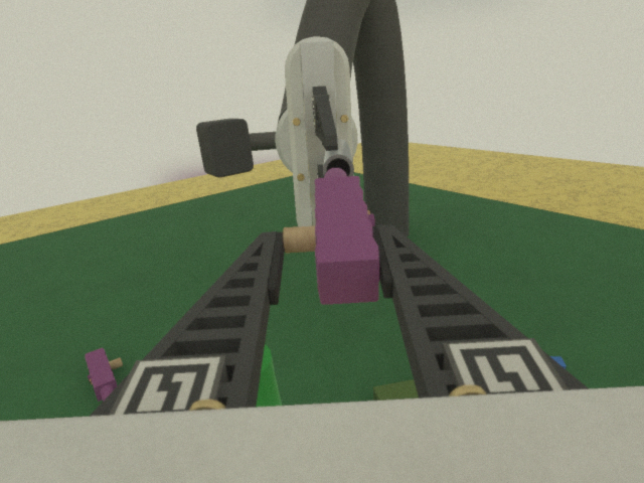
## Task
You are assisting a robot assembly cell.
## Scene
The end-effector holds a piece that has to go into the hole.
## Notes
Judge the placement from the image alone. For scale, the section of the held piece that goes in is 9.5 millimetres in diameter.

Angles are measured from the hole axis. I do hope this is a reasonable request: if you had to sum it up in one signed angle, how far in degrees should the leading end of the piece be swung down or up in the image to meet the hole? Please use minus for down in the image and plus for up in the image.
-8°
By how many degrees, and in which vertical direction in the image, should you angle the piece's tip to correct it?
8° down
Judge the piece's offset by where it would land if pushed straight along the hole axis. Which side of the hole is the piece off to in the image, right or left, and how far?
Left, 1.2 mm
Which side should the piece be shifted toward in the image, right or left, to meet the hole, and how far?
Right, 1.2 mm
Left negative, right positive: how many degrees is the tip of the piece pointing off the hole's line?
-3°
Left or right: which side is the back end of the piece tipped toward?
Right
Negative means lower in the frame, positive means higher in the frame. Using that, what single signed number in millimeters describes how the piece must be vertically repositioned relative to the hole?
+0.9 mm
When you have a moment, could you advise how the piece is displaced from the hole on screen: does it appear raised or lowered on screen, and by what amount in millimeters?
Lowered, 0.9 mm
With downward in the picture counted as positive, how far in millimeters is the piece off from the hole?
+0.9 mm
